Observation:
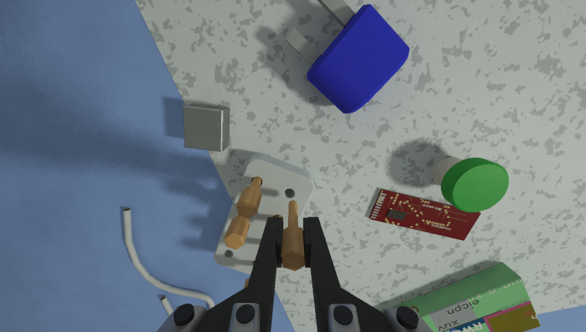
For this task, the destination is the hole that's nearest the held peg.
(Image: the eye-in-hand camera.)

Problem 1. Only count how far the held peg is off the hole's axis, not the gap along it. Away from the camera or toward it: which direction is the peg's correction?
Toward the camera.

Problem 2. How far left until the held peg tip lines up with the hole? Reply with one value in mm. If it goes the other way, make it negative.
2.2

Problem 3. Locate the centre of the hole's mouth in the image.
(289, 193)

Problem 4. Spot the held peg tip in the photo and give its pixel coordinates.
(292, 204)

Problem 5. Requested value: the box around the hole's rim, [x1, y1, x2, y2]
[284, 189, 294, 198]

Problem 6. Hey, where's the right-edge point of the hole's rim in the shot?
(294, 193)

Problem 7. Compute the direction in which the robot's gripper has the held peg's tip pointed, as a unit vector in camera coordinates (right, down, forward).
[0.03, -0.32, 0.95]

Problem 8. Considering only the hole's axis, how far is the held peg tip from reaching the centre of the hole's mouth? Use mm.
9.3 mm

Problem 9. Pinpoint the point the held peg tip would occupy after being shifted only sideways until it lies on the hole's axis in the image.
(289, 201)

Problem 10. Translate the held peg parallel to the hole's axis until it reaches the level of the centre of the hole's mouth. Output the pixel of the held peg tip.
(292, 196)

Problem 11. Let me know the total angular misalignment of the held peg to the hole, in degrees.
0.6°
